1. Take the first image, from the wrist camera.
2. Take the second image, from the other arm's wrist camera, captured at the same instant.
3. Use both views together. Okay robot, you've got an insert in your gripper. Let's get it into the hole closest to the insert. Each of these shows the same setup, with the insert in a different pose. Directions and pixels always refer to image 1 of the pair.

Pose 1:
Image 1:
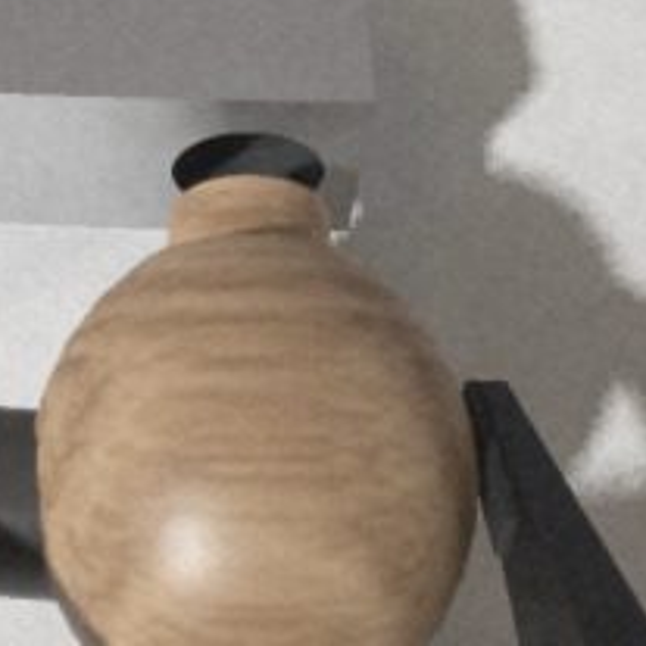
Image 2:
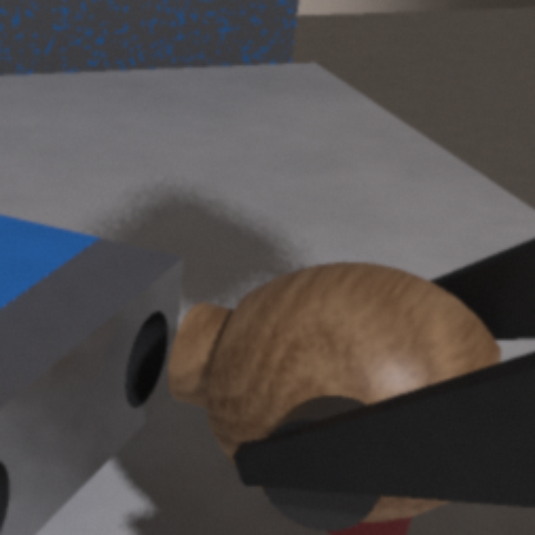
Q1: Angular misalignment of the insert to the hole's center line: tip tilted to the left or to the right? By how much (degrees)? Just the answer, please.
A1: 0°
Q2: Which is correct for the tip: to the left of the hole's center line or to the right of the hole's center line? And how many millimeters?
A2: right, 0.1 mm
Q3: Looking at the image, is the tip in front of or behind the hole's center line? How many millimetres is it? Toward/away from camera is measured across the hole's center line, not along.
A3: in front, 5.3 mm
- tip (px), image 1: [249, 215]

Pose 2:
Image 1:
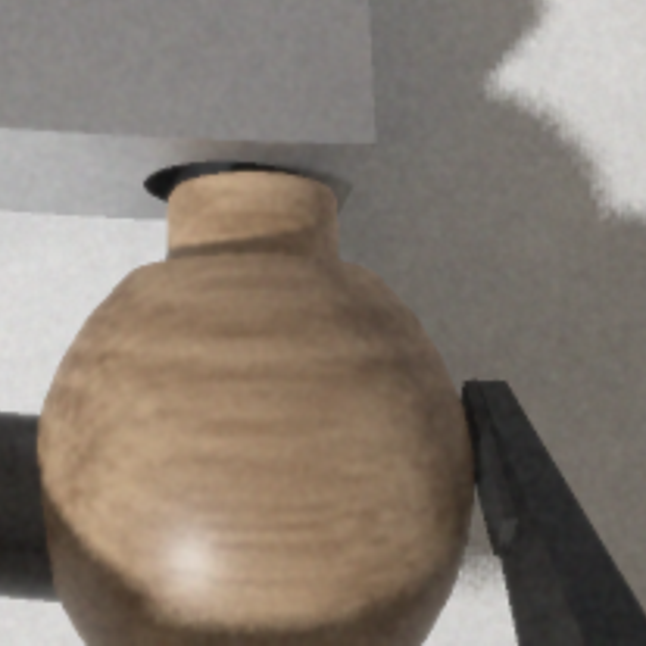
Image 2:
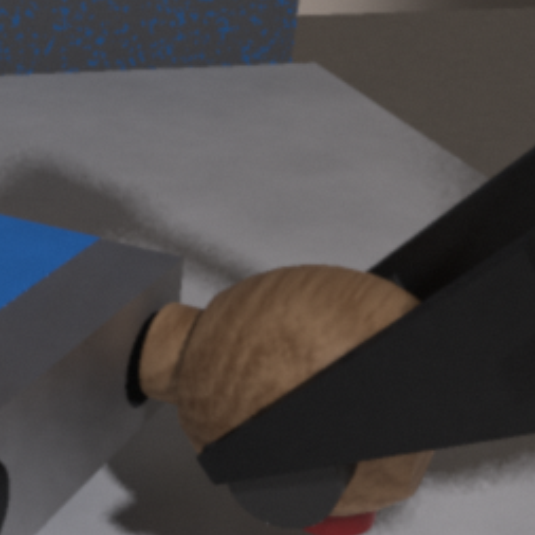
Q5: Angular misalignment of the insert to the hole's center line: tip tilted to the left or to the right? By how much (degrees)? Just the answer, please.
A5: 0°
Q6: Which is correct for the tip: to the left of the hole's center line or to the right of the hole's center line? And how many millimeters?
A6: right, 3.6 mm
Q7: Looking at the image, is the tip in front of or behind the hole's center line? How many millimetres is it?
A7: in front, 1.7 mm
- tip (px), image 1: [252, 196]

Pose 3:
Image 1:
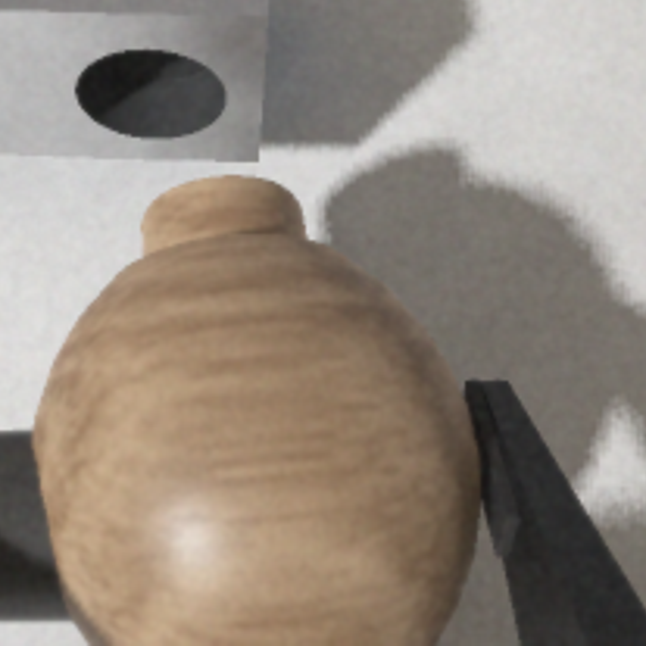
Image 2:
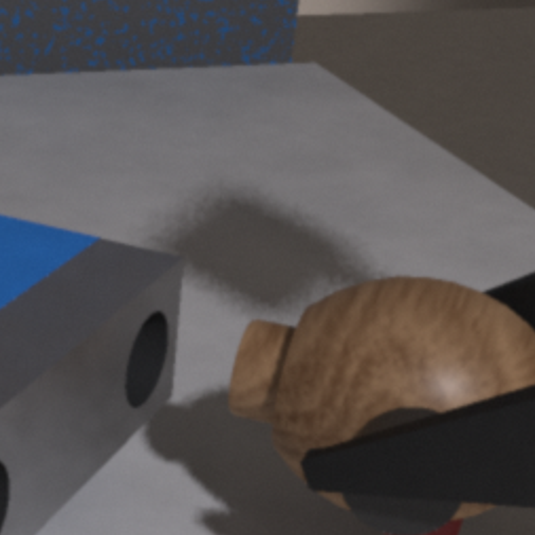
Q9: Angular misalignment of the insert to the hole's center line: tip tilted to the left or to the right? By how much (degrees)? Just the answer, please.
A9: left, 6°
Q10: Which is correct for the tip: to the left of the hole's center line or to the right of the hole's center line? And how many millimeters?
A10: right, 11.6 mm
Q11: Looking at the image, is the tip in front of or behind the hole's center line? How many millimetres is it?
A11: behind, 0.9 mm
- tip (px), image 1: [221, 215]

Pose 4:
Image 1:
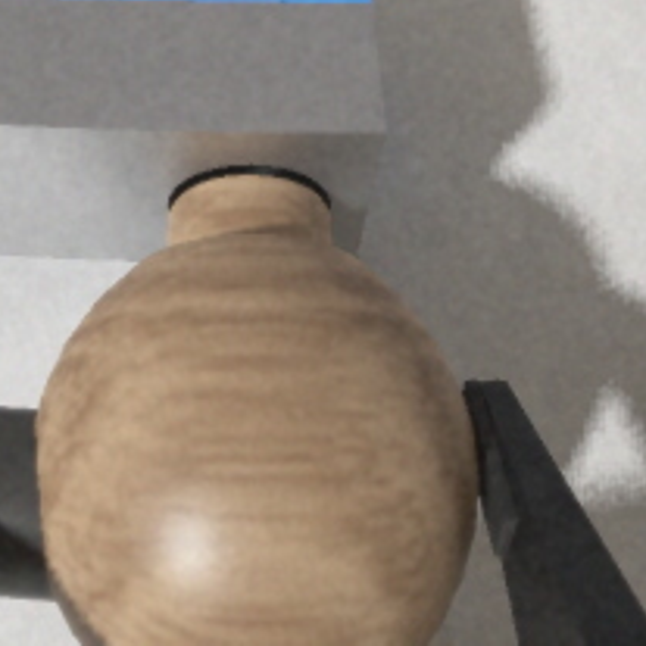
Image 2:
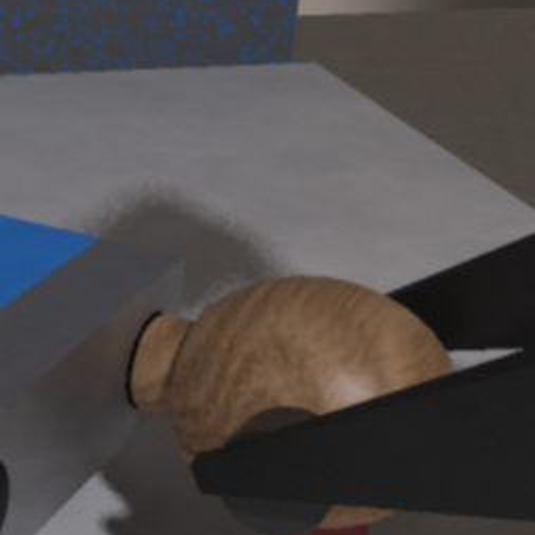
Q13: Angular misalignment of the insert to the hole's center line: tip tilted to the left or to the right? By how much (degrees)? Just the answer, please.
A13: 0°
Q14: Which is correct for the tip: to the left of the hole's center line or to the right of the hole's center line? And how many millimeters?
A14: 0.0 mm
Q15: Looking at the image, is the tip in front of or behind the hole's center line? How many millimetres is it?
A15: 0.0 mm
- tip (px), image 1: [249, 215]
